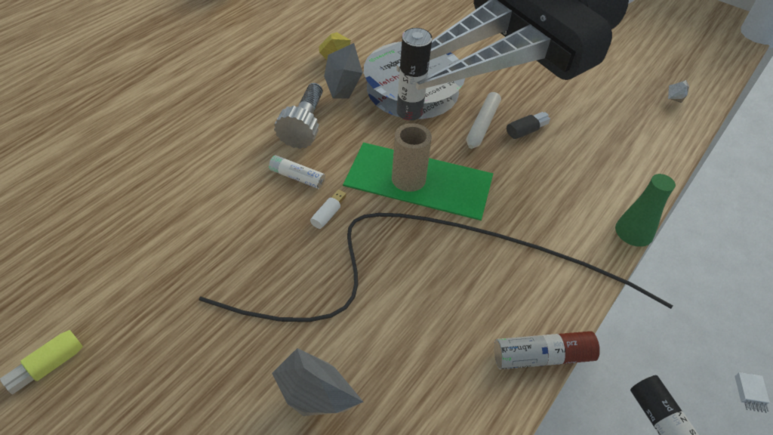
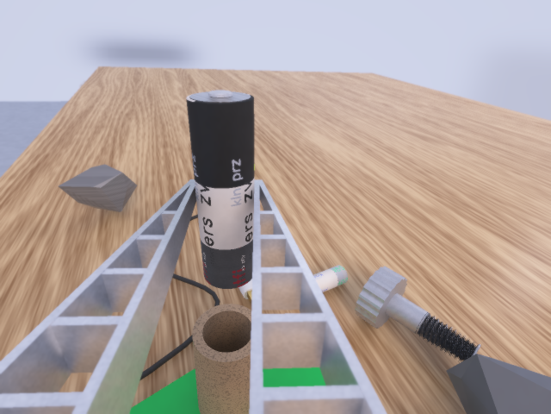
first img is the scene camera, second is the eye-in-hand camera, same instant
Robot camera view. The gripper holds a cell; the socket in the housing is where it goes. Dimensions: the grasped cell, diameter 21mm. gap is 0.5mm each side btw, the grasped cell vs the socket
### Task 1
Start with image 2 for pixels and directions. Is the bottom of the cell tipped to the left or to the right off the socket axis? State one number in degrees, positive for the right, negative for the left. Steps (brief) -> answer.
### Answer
Bottom at (229, 272)
50 mm back along its center line: (223, 157)
If it were straight, that would be at (229, 158)
The difference has a component of 5.7 px to the left
At about 2.97 px/mm, that's 5.7 / 2.97 = 1.9 mm
Its top leans asin(1.9 / 50) = 2° that way, so its bottom points to the right
Answer: 2
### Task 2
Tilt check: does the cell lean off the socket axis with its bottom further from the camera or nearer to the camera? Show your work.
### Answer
If it were straight, the cell would be seen about 49° from end-on
It's seen about 50° from end-on
Its top leans 50 - 49 = 1° further from the camera, so its bottom points nearer to the camera
Answer: nearer
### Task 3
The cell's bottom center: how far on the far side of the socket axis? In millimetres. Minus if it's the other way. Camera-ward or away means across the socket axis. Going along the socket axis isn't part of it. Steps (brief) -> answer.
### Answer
Image 2: bottom at (229, 272), socket at (227, 330)
Image 1: bottom at (409, 111), socket at (413, 135)
Let g be the gap along the axis, d the offset away from image 2's camera, and s the offset to the right in image 2
s ≈ 0.8 mm
In image 2 it looks 22.5 mm out along the axis: 0.63 g + 0.78 d = 22.5
In image 1 it looks 18.5 mm out along the axis: 0.74 g - 0.48 d + 0.46 s = 18.5
Solving: g = 28.4 mm, d = 5.9 mm
Answer: 5.9
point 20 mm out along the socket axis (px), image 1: (415, 117)
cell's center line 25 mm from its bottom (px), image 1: (412, 86)
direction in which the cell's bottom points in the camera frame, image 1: [-0.04, 0.60, 0.80]
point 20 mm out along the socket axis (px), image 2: (227, 297)
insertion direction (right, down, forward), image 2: [-0.06, 0.87, 0.49]
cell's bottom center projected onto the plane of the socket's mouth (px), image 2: (229, 319)
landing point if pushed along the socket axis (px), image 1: (407, 138)
